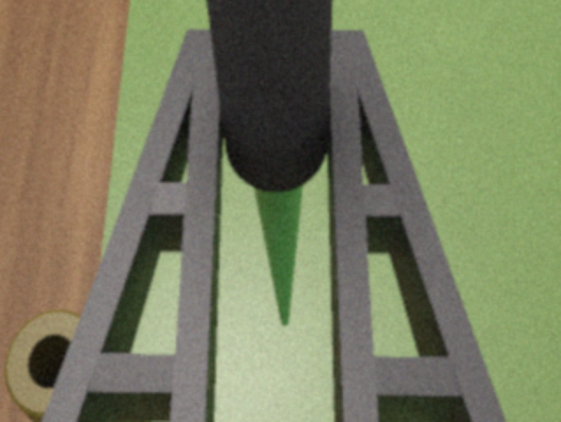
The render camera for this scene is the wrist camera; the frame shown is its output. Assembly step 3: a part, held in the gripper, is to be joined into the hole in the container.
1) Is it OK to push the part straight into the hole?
No. Swing the part's back end 2° down in the image, pivoting on its lower end. Shift the part 29 mm left and 3 mm down in the image. Then push it straight in.
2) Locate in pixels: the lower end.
[284, 321]
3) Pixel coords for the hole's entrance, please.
[51, 360]
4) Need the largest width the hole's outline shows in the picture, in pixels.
56
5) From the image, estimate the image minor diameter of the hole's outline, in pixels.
46
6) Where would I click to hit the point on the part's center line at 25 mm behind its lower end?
[281, 244]
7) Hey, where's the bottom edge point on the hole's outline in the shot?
[48, 388]
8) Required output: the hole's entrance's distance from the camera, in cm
14.9 cm
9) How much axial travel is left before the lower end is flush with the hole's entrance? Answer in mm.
5 mm
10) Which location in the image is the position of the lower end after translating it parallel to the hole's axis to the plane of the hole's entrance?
[284, 332]
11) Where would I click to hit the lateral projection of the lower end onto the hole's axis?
[44, 350]
